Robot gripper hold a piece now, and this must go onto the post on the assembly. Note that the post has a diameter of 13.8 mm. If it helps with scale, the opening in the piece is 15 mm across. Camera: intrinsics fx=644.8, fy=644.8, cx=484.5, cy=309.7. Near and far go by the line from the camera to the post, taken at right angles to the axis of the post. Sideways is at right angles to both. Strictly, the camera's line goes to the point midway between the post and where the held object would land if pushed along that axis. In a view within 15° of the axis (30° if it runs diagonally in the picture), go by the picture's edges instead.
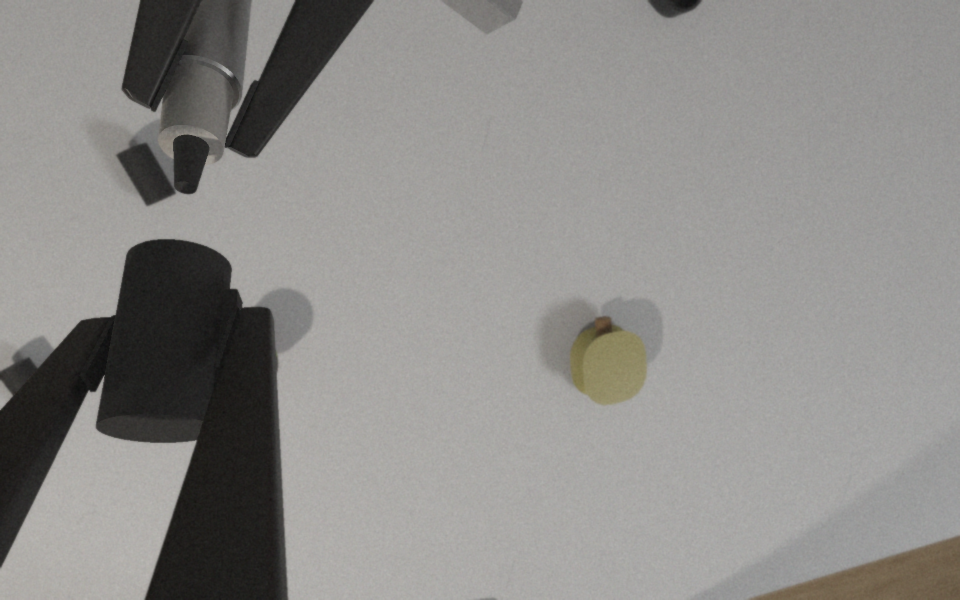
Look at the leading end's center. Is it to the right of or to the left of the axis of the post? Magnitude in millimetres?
1 mm right
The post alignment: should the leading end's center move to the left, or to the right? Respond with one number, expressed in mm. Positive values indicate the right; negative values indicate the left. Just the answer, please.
-1
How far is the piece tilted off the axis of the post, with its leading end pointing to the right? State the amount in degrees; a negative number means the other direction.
0
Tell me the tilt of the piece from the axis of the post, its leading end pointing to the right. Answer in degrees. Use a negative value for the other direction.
0
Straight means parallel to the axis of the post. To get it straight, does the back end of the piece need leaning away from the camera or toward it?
Toward the camera
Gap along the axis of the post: 14 mm
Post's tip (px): (185, 187)
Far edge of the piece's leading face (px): (177, 284)
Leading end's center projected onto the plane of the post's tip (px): (188, 203)
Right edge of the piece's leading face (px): (231, 270)
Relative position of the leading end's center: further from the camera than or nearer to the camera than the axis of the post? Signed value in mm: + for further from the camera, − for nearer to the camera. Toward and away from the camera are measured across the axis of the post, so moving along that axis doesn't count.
+5
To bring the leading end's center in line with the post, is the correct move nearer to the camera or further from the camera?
Nearer
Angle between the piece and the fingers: 23°
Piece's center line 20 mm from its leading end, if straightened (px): (167, 357)
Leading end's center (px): (180, 263)
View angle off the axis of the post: 54°
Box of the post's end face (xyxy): [174, 181, 196, 194]
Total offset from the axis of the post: 5 mm
